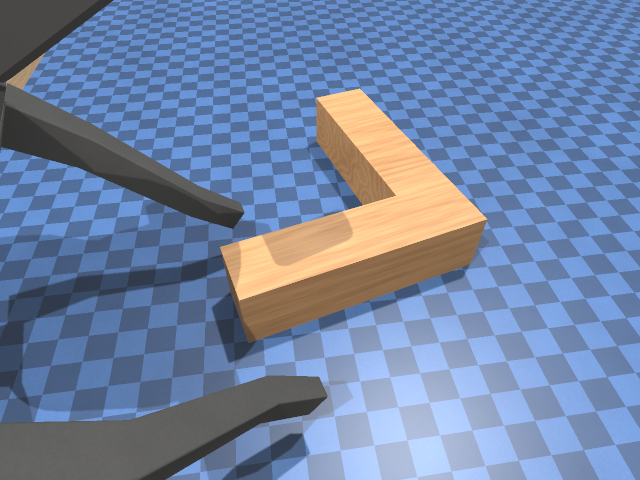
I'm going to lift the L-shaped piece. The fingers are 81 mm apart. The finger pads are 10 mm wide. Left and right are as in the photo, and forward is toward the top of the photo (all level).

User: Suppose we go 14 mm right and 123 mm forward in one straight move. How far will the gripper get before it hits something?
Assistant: About 42 mm
